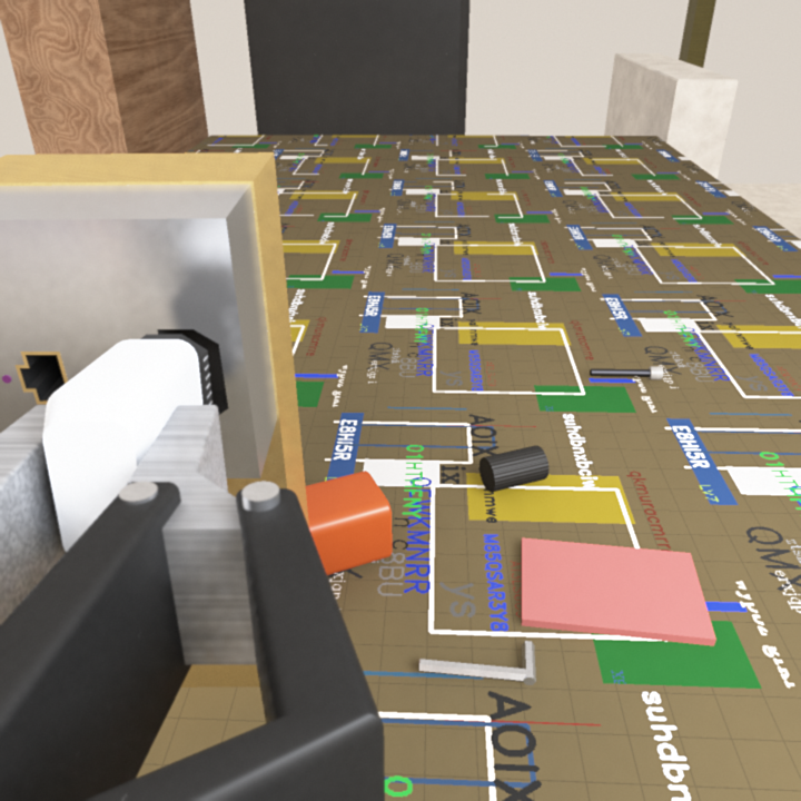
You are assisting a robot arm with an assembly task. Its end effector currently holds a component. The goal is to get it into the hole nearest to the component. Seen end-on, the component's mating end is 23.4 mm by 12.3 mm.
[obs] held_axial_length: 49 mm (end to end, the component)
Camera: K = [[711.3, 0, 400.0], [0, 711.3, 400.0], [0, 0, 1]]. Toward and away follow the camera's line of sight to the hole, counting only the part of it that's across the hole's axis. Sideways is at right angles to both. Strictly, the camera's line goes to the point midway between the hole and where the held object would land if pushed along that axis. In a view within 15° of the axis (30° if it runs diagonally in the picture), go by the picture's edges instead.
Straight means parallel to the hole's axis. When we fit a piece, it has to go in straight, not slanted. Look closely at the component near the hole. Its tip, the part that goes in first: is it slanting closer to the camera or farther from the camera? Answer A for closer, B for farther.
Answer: B
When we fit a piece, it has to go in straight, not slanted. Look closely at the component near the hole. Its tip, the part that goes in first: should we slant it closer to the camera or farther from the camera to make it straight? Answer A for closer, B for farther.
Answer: A
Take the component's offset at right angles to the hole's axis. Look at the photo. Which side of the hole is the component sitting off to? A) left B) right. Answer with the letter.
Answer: A
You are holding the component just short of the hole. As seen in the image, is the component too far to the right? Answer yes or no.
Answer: No
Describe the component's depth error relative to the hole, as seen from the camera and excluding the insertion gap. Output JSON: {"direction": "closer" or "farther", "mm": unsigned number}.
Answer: {"direction": "closer", "mm": 3}
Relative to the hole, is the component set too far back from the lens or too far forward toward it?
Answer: Too far forward toward the lens, 3 mm.
